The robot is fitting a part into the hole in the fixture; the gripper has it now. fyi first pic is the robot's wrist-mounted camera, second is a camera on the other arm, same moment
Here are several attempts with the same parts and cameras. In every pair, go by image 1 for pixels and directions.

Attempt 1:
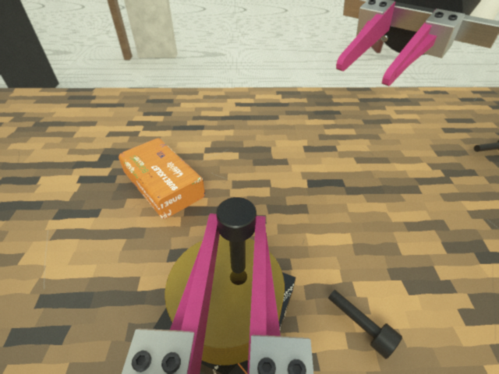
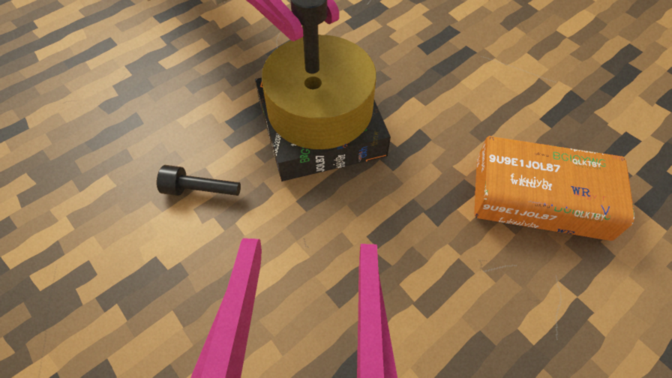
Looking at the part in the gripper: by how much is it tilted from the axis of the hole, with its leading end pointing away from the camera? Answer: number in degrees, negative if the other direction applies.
0

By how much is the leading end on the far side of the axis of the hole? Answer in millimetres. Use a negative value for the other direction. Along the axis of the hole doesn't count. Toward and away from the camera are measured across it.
0.0

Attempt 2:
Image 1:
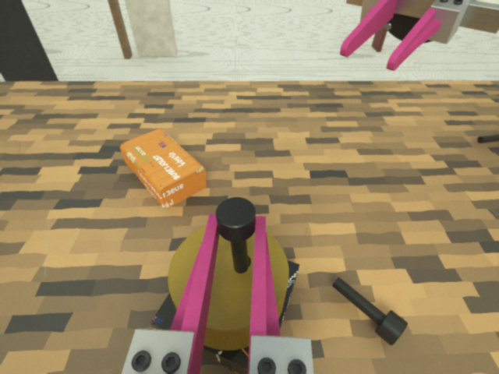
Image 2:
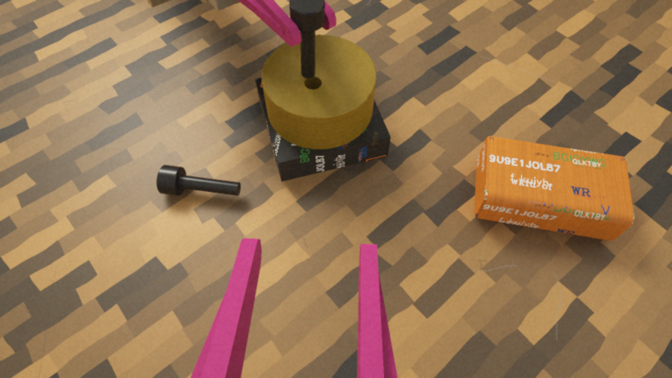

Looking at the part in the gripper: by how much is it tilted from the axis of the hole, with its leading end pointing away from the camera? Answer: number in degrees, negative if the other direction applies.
0

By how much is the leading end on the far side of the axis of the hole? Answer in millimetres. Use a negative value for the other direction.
-4.6

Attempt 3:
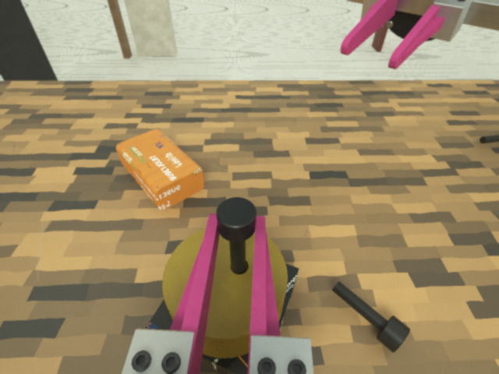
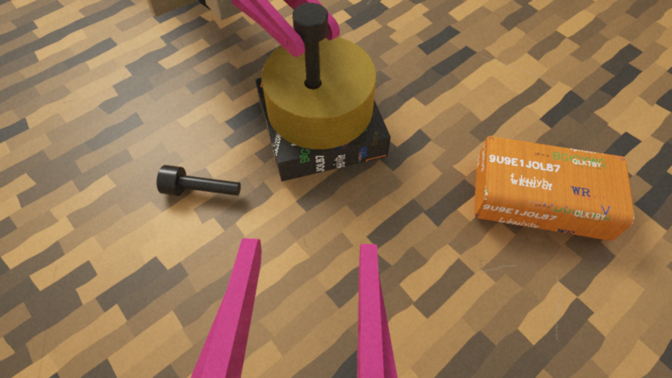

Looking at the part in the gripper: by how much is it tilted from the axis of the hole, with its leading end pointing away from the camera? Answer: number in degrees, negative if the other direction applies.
0

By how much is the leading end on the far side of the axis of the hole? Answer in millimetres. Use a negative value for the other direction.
-0.4

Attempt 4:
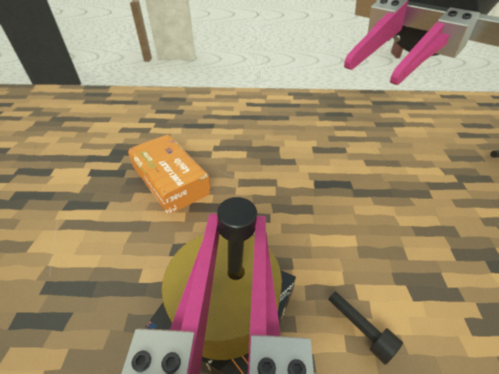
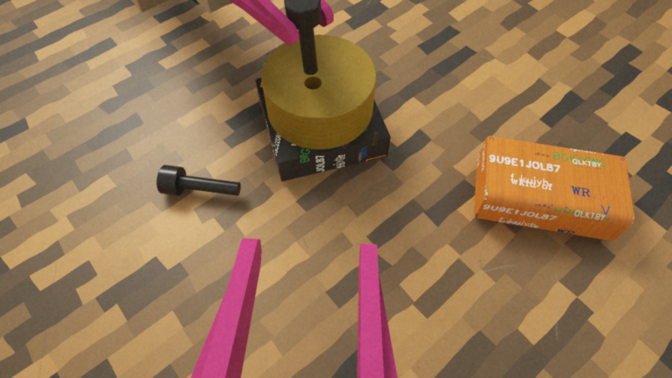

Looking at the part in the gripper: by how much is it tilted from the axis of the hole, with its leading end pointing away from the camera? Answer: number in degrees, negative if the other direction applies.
1

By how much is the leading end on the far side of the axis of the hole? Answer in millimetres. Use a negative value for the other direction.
-1.6

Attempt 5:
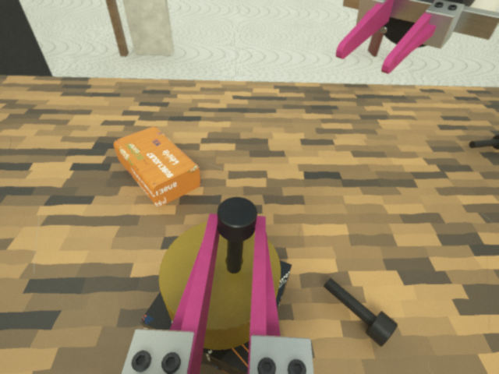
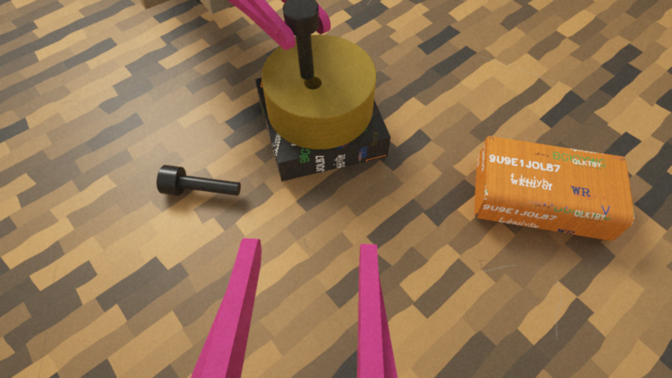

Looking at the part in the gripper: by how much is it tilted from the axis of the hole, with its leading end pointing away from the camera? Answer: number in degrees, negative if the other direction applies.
0

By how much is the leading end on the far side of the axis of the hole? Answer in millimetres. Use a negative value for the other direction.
-4.9

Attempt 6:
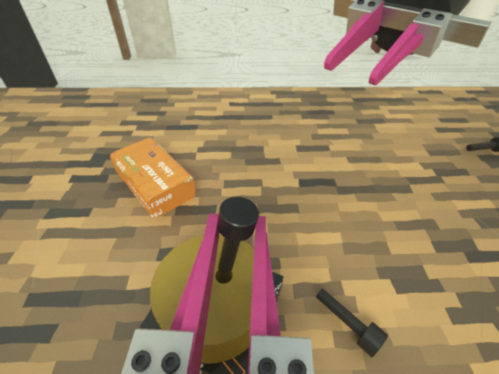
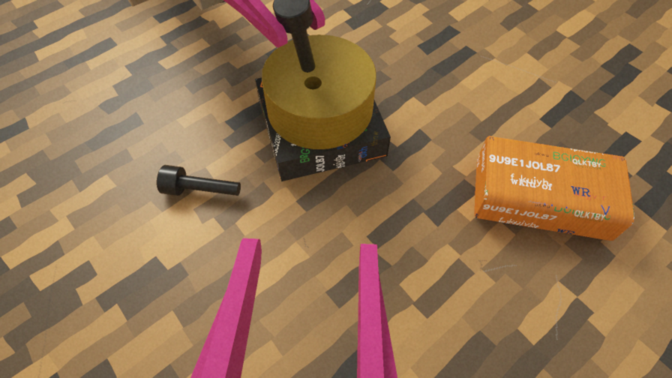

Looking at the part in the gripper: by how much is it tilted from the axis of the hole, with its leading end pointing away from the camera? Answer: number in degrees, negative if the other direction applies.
0

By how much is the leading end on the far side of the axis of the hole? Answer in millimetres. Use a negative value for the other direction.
-1.8
